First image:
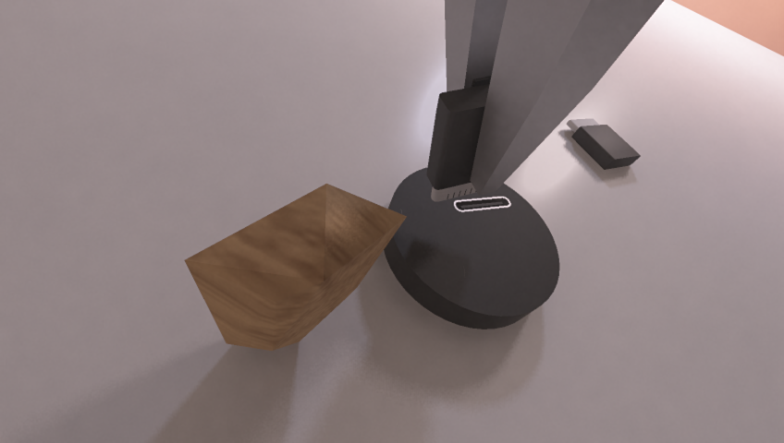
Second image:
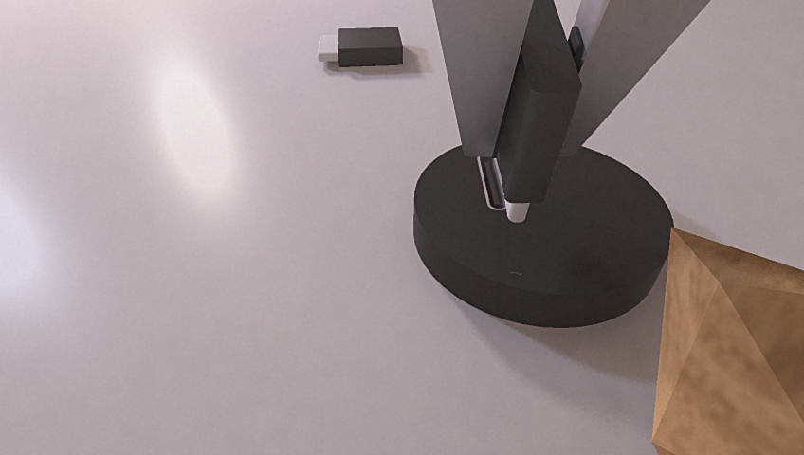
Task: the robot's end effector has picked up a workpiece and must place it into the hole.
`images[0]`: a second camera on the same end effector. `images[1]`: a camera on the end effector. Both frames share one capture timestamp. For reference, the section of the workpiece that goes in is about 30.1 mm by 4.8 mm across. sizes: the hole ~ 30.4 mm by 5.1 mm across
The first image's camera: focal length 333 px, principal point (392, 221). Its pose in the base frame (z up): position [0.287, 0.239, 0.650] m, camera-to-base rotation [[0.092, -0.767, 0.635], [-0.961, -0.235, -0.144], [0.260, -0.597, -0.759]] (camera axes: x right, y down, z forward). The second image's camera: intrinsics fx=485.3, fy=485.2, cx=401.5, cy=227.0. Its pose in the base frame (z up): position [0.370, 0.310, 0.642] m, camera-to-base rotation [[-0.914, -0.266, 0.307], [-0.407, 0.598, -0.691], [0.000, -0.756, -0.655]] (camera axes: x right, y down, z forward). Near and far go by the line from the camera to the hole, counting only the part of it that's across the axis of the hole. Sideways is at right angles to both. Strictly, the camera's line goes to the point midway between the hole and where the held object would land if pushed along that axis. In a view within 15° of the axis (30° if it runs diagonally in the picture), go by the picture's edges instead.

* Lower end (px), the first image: (464, 190)
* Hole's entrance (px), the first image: (483, 203)
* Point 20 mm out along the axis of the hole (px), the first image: (505, 173)
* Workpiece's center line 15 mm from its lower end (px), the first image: (472, 165)
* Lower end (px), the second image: (510, 180)
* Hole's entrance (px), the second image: (492, 180)
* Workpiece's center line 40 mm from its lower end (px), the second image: (537, 62)
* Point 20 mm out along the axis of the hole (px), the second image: (499, 126)
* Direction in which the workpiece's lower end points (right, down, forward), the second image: [0.03, 0.57, 0.82]
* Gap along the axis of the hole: 12 mm
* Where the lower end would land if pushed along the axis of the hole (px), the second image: (504, 213)
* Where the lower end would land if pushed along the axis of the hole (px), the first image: (452, 208)

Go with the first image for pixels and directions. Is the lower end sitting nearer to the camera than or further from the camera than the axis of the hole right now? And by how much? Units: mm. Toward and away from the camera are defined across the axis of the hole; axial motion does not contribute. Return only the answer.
Nearer, 14 mm

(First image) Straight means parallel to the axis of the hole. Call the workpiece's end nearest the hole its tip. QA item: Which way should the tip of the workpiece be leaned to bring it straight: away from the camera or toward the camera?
The tip should be leaned 9.9° toward the camera.

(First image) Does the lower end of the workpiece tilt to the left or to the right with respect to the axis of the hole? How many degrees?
Right, 10.1 degrees

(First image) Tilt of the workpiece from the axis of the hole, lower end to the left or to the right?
Right

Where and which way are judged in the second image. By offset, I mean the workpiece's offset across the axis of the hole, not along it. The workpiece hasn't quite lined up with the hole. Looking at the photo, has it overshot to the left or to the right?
It has overshot to the right.

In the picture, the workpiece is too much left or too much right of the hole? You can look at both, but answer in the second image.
Too much right

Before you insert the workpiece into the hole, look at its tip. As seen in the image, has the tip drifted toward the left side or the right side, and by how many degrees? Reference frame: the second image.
The left side, 1.6 degrees
